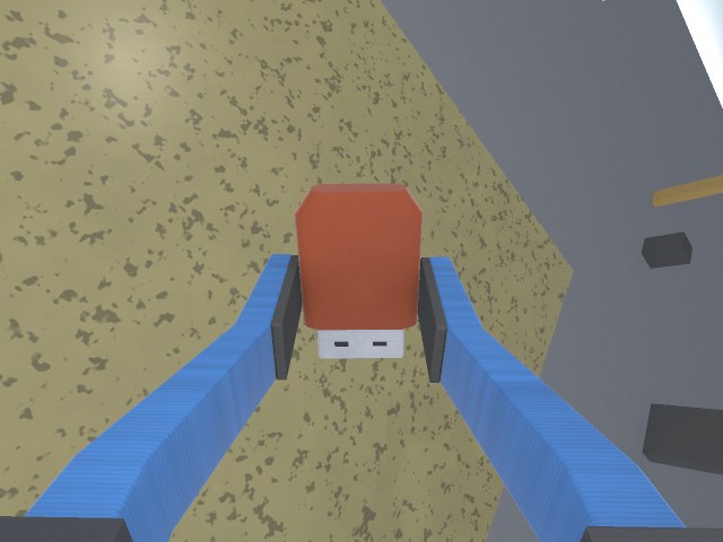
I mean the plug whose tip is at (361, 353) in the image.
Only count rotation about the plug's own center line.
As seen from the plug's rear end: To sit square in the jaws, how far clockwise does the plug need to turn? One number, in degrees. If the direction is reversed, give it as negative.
0
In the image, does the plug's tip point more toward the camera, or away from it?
Away
